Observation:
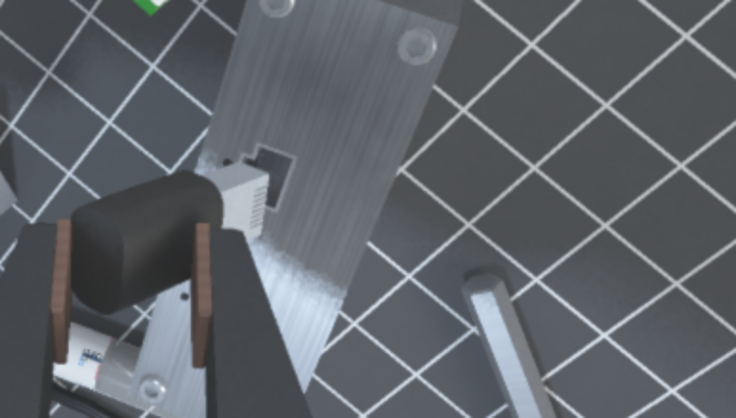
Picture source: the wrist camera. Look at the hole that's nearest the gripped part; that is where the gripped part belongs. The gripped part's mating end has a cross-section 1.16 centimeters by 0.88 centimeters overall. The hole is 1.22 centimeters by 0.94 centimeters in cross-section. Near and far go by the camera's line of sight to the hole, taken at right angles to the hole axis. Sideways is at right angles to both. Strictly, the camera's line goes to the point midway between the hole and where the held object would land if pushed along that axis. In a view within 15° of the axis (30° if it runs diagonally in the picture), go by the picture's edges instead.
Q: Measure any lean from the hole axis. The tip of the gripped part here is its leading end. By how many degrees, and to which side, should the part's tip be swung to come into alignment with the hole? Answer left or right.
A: 25 degrees, left
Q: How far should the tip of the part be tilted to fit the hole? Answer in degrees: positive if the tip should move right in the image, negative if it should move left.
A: -25°
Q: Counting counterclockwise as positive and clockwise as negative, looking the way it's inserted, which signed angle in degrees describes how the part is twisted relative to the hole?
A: 12°
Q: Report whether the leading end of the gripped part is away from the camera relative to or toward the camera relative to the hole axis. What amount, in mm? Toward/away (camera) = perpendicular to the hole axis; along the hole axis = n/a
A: toward, 8.6 mm
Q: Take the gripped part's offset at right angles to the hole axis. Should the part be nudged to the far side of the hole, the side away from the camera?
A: Yes
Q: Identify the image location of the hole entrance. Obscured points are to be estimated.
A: (267, 177)
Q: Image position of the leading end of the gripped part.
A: (250, 197)
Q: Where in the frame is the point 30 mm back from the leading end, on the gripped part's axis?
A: (132, 245)
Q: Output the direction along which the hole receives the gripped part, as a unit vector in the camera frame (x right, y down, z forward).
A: [0.34, -0.39, 0.86]
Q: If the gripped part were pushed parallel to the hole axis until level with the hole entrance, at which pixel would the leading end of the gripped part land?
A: (280, 141)
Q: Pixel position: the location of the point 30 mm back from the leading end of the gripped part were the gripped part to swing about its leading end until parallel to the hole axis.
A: (205, 284)
